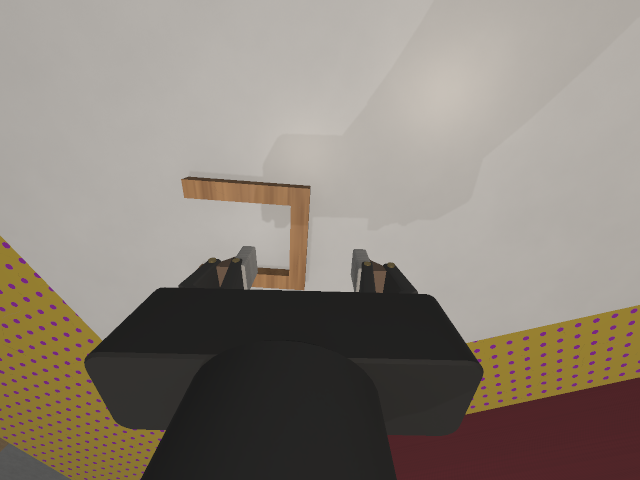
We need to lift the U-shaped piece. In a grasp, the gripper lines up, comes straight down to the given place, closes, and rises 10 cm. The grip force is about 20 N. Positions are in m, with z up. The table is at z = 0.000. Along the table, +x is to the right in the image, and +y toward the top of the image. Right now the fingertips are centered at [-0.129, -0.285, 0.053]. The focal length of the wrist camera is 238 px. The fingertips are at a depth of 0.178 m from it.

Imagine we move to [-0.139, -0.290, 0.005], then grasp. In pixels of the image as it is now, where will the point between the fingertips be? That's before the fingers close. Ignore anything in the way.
[296, 241]

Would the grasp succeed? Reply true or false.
true

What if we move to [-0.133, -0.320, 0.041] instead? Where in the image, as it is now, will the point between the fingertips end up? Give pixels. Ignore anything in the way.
[302, 290]

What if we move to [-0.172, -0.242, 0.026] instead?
[250, 195]
